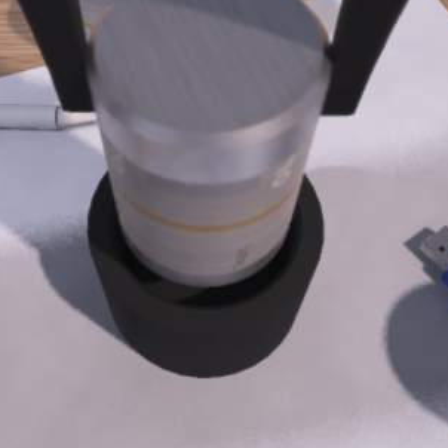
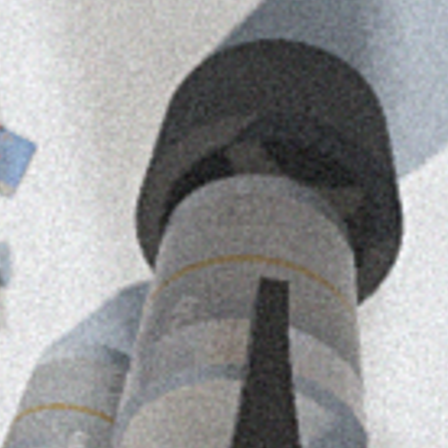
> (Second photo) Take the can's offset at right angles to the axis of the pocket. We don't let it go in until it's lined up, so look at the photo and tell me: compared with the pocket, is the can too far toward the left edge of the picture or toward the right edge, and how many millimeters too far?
Toward the left edge, 2.4 mm
